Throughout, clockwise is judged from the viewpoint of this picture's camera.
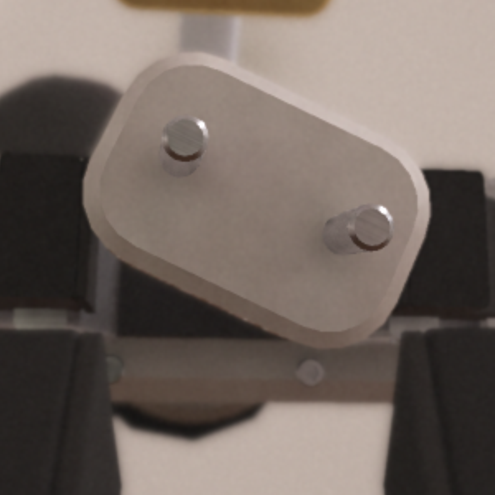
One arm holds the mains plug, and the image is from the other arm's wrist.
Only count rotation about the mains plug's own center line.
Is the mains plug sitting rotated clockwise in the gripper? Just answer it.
Yes
